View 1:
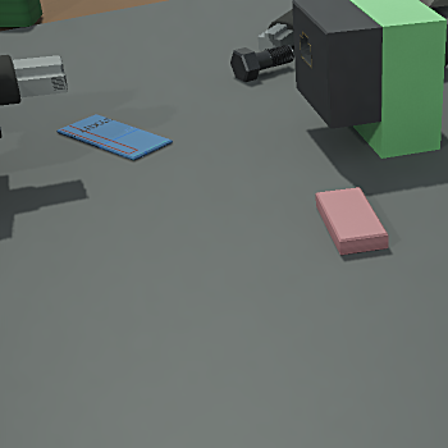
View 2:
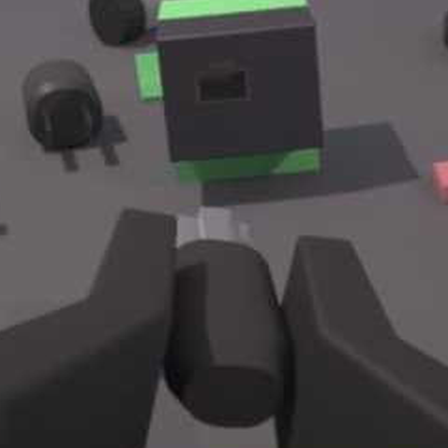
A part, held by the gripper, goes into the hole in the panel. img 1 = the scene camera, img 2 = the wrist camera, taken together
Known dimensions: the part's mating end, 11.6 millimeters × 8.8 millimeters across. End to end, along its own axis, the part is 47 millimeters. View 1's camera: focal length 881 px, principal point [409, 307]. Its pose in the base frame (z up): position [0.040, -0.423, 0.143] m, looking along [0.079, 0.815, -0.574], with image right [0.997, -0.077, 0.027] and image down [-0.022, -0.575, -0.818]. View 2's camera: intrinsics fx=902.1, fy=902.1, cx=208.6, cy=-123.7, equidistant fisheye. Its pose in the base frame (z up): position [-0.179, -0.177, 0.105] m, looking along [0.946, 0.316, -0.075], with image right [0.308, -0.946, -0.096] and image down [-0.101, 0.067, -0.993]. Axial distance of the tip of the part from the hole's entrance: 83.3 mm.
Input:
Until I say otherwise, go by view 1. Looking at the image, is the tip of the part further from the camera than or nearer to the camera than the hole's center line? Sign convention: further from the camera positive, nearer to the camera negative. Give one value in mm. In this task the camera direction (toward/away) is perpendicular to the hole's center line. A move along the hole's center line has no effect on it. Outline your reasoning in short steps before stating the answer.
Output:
View 1: tip at [63, 73], hole at [305, 51]
View 2: tip at [209, 236], hole at [222, 86]
Let g be the gap along the axis, d the offset away from view 1's camera, and s the offset downward in view 1
s ≈ -1.4 mm
In view 1 it looks 81.2 mm out along the axis: 0.96 g + 0.27 d = 81.2
In view 2 it looks -4.0 mm across the axis (right is positive): -0.93 d + 0.36 s = -4.0
Solving: g = 83.5 mm, d = 3.8 mm
So: 3.8

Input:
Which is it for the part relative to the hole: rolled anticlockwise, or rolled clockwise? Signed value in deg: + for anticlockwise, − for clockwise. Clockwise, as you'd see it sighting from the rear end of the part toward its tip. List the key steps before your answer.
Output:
Across its tip, its midline runs from [61, 62] to [65, 84]
Matched to the hole, that would run from [61, 60] to [65, 86]
So it's rolled about 16° clockwise
So: -16

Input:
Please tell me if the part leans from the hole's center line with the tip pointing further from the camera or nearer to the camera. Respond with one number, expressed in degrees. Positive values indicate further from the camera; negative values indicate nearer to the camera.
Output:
3
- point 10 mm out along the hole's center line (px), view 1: [279, 54]
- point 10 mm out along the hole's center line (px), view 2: [223, 98]
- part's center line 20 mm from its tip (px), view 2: [217, 293]
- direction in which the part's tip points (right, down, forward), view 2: [-0.06, -0.05, 1.00]
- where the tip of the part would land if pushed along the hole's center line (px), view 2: [206, 87]
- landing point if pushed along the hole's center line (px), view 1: [302, 47]
